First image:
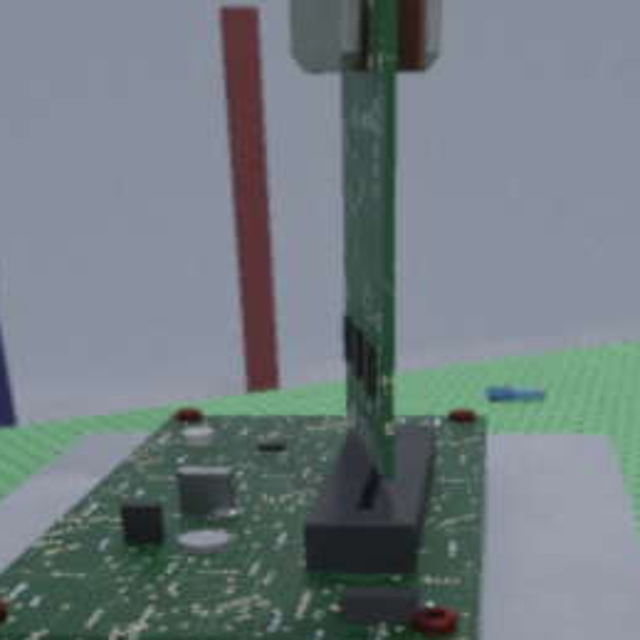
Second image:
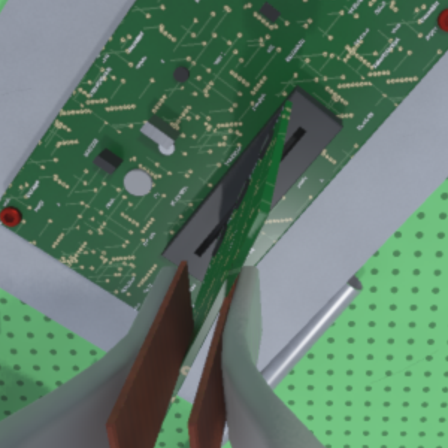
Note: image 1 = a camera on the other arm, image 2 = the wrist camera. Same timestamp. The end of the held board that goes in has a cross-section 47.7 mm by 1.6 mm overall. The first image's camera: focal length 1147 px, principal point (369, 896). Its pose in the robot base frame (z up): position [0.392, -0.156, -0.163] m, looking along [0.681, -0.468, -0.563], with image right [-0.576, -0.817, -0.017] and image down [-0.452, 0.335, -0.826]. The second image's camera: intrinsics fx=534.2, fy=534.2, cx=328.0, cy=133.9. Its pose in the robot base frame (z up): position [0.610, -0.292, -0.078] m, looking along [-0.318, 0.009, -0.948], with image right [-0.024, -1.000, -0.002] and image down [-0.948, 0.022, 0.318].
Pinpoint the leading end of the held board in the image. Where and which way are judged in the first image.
(367, 443)
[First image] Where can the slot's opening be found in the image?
(378, 467)
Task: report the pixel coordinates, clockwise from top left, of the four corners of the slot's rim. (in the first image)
(383, 432), (397, 433), (372, 509), (355, 509)
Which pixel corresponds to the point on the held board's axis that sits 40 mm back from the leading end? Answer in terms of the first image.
(365, 154)
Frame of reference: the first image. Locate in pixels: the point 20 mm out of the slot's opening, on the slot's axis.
(376, 331)
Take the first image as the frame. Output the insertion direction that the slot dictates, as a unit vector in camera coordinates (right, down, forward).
[0.02, 0.83, 0.56]
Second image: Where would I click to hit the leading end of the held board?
(251, 179)
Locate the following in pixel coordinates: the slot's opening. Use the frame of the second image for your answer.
(247, 194)
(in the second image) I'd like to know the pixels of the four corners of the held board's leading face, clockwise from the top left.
(286, 101), (291, 104), (220, 250), (214, 248)
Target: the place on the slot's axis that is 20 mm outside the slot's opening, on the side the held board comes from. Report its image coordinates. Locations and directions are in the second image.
(235, 230)
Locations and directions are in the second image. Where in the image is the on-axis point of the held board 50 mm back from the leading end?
(214, 295)
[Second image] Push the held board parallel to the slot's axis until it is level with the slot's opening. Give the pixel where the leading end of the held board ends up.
(252, 176)
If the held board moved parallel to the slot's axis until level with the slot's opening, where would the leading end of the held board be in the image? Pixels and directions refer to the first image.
(367, 459)
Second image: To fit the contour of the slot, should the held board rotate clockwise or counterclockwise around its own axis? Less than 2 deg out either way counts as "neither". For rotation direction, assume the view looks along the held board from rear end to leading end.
clockwise
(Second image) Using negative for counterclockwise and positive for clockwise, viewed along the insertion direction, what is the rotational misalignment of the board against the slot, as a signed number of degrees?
-13°
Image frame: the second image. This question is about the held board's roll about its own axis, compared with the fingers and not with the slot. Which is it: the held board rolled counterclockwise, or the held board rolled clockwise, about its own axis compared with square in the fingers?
clockwise
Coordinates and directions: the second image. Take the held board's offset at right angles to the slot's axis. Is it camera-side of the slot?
Yes.
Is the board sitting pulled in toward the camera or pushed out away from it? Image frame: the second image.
Pulled in toward the camera, 6 mm.
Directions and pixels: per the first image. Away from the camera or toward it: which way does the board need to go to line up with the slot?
toward
